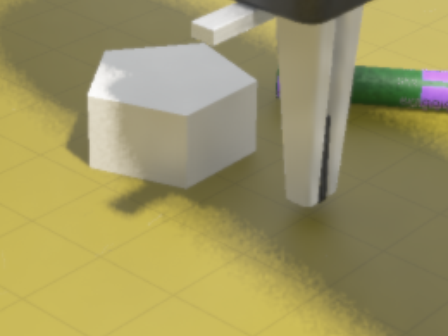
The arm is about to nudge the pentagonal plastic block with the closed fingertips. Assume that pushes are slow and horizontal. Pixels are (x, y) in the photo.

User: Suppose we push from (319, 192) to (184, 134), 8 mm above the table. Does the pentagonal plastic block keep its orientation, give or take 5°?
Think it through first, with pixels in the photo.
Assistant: In the photo, it goes mostly left.
The center of mass is at (168, 111). Projected to the push's height, it's at (168, 128).
The push's line passes through the center of mass.
Pushing left, through the center of mass, slides it with almost no turn.
Answer: Yes.
